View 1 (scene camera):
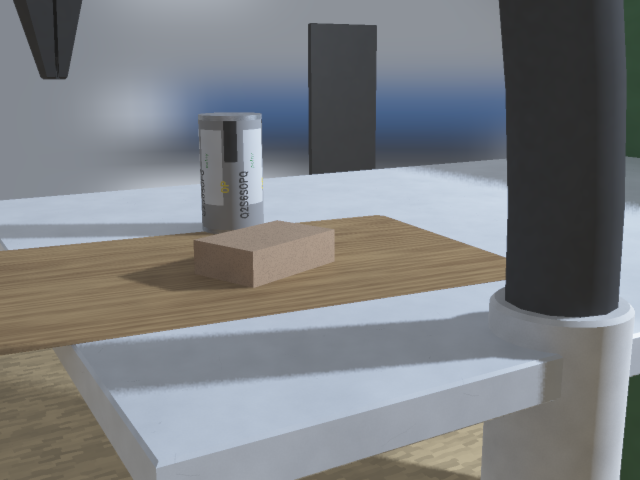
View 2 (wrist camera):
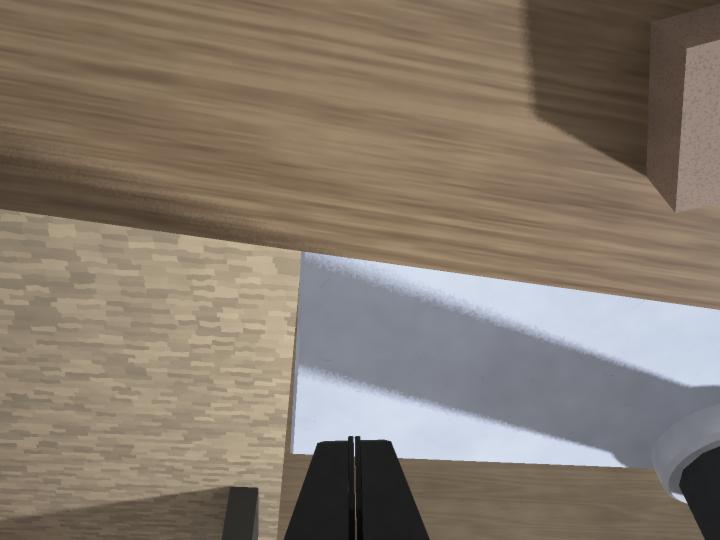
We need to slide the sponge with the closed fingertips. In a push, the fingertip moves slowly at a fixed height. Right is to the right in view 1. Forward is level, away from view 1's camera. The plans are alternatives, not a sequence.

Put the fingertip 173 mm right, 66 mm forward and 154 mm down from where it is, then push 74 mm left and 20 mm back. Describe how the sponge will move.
It slides, and turns clockwise by about 15° (seen from above).

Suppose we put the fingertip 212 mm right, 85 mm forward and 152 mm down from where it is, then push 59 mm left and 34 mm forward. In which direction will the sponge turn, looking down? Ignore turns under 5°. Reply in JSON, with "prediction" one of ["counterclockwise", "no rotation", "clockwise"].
{"prediction": "counterclockwise"}

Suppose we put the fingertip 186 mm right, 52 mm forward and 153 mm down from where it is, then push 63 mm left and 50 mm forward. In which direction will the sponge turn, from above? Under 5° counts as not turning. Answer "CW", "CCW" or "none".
CW

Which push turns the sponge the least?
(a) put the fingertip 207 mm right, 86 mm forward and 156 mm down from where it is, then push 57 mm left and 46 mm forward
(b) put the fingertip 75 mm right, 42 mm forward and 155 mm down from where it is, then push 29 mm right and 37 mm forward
(b)

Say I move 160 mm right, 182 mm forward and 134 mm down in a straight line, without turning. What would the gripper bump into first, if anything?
The can
